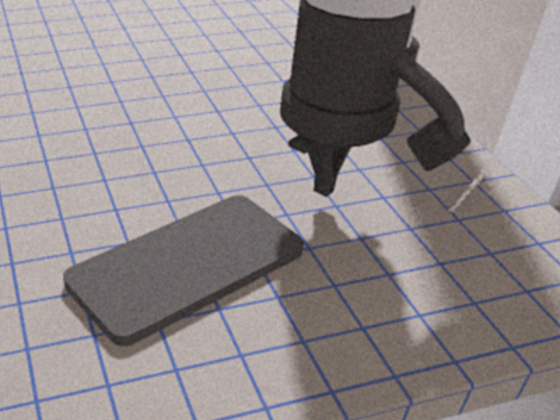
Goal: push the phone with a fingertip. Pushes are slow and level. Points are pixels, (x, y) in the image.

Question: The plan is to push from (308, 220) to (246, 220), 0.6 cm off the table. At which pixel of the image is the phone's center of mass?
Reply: (187, 262)

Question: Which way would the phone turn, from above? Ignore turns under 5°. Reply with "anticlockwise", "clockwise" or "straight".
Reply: anticlockwise
